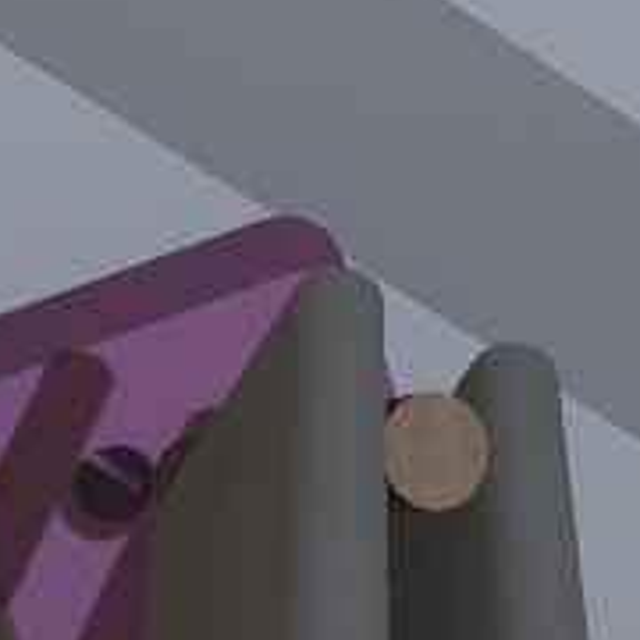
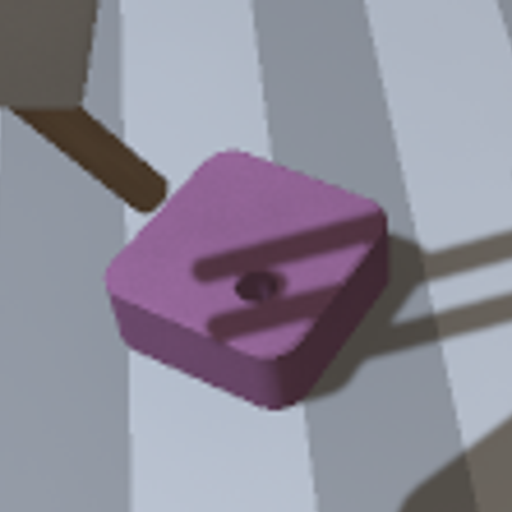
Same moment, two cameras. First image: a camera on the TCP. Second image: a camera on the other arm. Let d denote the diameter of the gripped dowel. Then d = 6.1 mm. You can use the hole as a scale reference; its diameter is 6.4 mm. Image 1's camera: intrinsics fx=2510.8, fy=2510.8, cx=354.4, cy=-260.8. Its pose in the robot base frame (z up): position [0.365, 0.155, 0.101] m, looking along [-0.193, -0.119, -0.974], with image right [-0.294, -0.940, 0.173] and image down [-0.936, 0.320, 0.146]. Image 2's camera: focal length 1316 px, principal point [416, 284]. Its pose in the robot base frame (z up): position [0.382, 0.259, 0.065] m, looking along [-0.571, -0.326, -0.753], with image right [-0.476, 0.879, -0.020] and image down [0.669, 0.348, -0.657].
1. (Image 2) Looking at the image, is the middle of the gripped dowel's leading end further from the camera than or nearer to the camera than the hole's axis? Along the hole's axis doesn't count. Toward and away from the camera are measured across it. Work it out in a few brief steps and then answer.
Image 2: tip at [151, 195], hole at [256, 285]
Image 1: tip at [195, 480], hole at [115, 486]
Let g be the gap along the axis, d the offset away from image 2's camera, and s the offset to the right in image 2
s ≈ -12.5 mm
In image 2 it looks 14.9 mm out along the axis: 0.67 g + 0.75 d + 0.03 s = 14.9
In image 1 it looks 5.5 mm across the axis (right is positive): 0.78 d - 0.63 s = 5.5
Solving: g = 26.2 mm, d = -3.0 mm
=> nearer
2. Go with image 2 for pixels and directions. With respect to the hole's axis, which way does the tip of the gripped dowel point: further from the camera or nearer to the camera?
further
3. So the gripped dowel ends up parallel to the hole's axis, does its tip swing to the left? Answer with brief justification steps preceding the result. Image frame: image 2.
Tip at [151, 195]
20 mm back along its center line: [56, 117]
If it were straight, that would be at [124, 85]
The difference has a component of 73.4 px to the left
At about 7.92 px/mm, that's 73.4 / 7.92 = 9.3 mm
Its tail end leans asin(9.3 / 20) = 28° that way, so its tip points to the right
=> yes
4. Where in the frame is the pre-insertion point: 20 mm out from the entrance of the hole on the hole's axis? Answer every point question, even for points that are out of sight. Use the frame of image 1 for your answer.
[137, 605]
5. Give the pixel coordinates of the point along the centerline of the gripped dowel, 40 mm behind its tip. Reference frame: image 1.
[393, 455]
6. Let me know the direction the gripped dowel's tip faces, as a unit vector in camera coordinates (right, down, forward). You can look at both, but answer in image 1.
[-0.33, 0.30, 0.89]
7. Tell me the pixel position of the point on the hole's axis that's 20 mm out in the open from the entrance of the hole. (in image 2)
[240, 195]
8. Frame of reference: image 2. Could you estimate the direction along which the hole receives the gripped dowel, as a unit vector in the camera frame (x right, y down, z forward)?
[0.02, 0.66, 0.75]
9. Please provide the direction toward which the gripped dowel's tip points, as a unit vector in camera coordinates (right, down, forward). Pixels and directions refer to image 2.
[0.45, 0.45, 0.77]
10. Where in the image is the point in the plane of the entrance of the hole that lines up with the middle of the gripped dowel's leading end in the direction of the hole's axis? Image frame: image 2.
[180, 315]
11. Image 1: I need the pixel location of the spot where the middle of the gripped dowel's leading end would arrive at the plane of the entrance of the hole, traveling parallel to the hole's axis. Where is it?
[158, 338]
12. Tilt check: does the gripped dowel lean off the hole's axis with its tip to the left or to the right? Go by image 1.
left
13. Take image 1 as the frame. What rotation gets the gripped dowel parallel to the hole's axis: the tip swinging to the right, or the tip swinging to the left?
right
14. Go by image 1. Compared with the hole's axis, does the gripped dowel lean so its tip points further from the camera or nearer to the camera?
further
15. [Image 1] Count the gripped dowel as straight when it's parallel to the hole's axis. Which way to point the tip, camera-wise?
Toward the camera.
